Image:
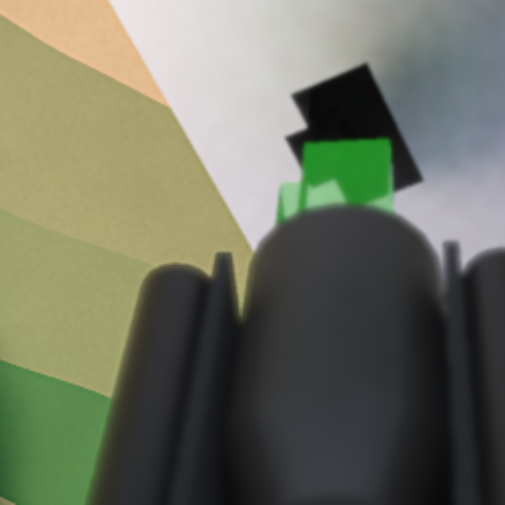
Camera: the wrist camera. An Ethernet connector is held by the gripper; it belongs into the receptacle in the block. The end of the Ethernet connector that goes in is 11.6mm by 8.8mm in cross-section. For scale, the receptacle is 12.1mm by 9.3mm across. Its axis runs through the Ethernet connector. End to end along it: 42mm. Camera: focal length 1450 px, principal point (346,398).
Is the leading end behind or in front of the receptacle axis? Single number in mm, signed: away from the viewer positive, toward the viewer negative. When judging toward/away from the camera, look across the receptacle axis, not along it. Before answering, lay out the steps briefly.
Leading end at (352,205), receptacle at (358,138)
Gap along the axis ≈ 10.1 mm
Pushed straight in, it lands at (354,147)
Its miss has a component of 8.9 px away from the viewer
Scale that way ≈ 10.63 px/mm
Offset = 8.9 / 10.63 = 0.8 mm
Answer: 0.8

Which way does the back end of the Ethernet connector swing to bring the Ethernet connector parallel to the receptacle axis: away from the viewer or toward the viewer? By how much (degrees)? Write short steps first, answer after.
Leading end at (352,205)
30 mm back along its center line: (342,438)
If it were straight, that would be at (342,438)
The difference has a component of 0.0 px toward the viewer
At about 12.4 px/mm, that's 0.0 / 12.4 = 0.0 mm
Its back end leans asin(0.0 / 30) = 0° that way
Answer: 0 degrees

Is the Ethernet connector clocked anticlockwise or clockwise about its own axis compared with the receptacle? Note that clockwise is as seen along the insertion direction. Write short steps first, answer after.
Across its leading end, its midline runs from (297,208) to (407,202)
Matched to the receptacle, that would run from (302,225) to (402,185)
So it's rolled about 21° clockwise
Answer: clockwise
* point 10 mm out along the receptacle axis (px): (356,195)
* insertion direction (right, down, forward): [0.02, -0.60, 0.80]
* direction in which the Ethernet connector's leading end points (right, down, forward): [0.02, -0.60, 0.80]
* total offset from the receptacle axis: 0.9 mm
